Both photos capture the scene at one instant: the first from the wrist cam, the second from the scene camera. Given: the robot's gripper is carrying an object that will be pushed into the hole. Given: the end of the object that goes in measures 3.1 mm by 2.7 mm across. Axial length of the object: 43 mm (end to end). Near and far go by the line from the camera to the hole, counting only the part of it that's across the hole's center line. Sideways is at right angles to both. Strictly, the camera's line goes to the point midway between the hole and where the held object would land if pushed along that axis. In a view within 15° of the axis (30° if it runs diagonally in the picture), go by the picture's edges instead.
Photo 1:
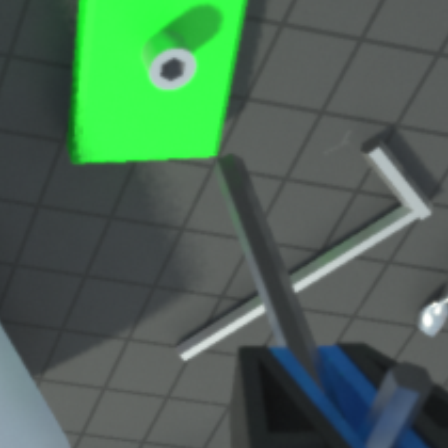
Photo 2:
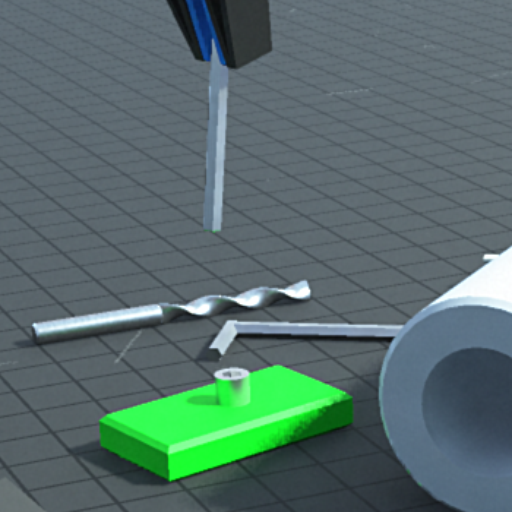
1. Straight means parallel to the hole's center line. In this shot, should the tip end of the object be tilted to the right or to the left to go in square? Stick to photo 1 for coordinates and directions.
It should be tilted to the left.
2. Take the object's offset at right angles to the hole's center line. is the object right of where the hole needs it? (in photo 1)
yes
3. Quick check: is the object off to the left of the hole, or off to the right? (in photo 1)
It's off to the right.
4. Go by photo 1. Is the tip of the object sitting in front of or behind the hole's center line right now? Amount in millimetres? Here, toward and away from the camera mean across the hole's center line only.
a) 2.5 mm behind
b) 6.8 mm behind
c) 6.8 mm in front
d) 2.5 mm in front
d
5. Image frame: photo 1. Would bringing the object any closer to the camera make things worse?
Yes
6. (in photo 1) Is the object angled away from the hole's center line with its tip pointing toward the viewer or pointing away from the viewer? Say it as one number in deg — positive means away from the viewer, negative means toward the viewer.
-6
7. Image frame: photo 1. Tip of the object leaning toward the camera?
Yes
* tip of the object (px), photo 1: [227, 163]
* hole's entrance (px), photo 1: [172, 69]
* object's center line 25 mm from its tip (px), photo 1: [294, 339]
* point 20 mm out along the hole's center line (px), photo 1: [214, 158]
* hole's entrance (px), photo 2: [231, 373]
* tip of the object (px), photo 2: [211, 229]
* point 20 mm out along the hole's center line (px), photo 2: [226, 256]
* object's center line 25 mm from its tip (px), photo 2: [219, 72]
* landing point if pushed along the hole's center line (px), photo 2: [219, 378]
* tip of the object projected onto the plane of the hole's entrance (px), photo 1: [173, 49]
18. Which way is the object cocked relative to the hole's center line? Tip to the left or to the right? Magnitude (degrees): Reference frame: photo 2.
left, 5°
